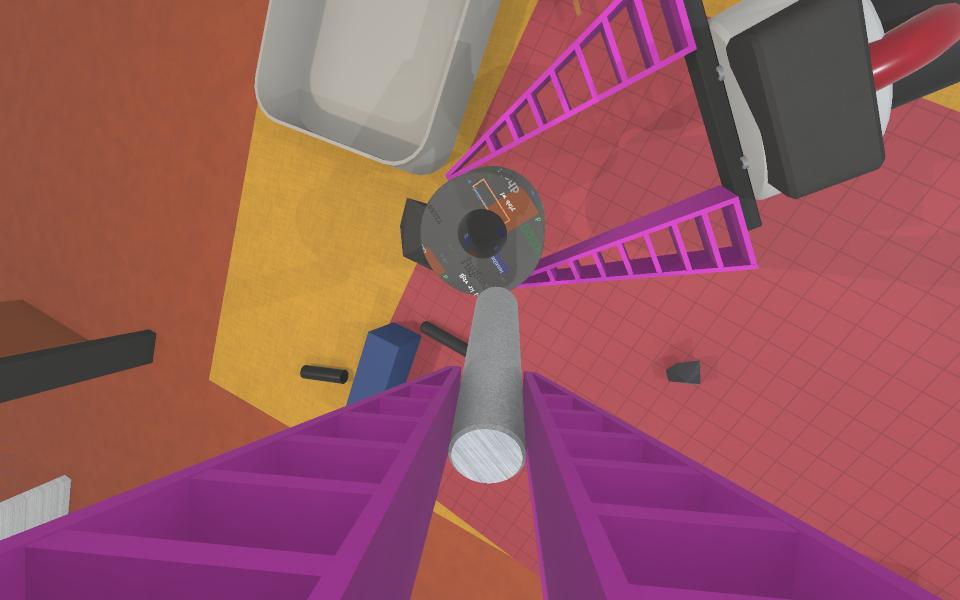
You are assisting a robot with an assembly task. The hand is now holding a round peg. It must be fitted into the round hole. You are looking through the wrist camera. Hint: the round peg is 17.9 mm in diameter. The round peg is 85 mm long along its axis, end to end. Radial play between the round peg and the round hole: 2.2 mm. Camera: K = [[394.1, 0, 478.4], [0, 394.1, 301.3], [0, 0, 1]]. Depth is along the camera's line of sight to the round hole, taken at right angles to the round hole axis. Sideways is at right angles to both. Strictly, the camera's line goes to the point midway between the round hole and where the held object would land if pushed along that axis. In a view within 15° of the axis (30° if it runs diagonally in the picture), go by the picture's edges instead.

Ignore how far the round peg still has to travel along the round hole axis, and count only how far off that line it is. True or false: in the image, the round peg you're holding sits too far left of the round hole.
False
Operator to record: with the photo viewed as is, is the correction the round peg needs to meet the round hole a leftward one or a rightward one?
Leftward
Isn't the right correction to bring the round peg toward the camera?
Yes
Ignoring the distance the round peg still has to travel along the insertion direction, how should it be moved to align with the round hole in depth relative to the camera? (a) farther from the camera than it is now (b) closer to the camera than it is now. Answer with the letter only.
b
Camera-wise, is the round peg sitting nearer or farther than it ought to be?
farther
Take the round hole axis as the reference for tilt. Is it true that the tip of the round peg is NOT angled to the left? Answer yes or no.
no
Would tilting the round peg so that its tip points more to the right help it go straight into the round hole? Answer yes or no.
yes
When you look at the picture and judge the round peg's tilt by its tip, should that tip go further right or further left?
The tip should go further right.
